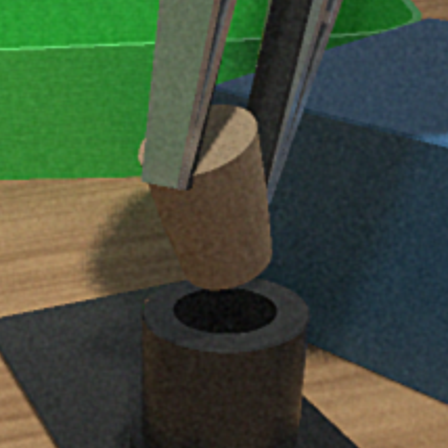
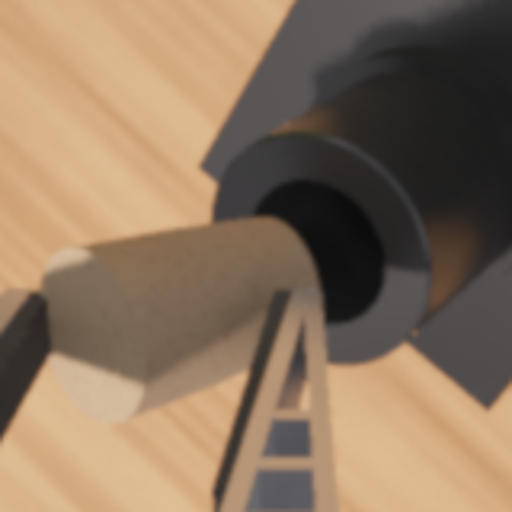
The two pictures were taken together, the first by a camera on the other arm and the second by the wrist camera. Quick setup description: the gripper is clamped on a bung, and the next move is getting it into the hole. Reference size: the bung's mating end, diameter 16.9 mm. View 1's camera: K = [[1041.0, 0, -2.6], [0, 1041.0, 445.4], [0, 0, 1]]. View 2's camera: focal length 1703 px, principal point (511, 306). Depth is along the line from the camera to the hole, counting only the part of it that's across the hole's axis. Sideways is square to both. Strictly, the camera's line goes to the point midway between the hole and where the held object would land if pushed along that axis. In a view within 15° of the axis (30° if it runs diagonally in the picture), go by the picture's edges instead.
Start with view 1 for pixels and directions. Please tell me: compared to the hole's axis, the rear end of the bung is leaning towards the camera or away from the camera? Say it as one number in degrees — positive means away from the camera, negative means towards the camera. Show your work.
If it were straight, the bung would be seen about 66° from end-on
It's seen about 52° from end-on
Its rear end leans 66 - 52 = 14° towards the camera, so its leading end points away from the camera
Answer: -14
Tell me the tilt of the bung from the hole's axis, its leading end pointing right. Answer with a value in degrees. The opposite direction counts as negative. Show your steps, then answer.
Leading end at (227, 259)
20 mm back along its center line: (201, 159)
If it were straight, that would be at (233, 140)
The difference has a component of 30.5 px left
At about 6.6 px/mm, that's 30.5 / 6.6 = 4.6 mm
Its rear end leans asin(4.6 / 20) = 13° that way, so its leading end points right
Answer: 13
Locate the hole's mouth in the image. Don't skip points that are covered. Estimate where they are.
(224, 309)
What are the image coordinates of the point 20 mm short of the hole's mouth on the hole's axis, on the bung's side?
(230, 198)
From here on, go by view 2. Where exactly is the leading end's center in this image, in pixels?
(274, 283)
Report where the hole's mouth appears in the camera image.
(316, 253)
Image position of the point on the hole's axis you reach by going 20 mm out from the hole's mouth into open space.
(222, 322)
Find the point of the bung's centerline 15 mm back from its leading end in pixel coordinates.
(161, 316)
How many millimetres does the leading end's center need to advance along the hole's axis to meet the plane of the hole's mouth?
9.3 mm
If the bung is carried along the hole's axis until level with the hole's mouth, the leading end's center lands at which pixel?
(316, 252)
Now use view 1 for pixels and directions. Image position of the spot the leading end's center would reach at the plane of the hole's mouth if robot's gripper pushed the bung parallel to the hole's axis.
(224, 309)
